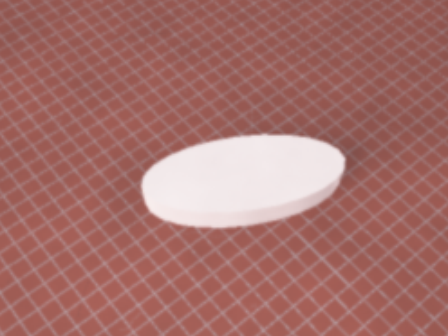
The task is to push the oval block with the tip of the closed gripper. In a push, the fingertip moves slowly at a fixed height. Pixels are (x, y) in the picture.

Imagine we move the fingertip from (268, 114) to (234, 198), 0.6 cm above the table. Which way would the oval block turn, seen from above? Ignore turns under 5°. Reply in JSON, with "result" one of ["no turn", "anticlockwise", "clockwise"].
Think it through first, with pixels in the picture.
In the picture, it goes mostly down.
The center of mass is at (244, 180).
The push's line passes through the center of mass.
Pushing down, through the center of mass, slides it with almost no turn.
Answer: {"result": "no turn"}
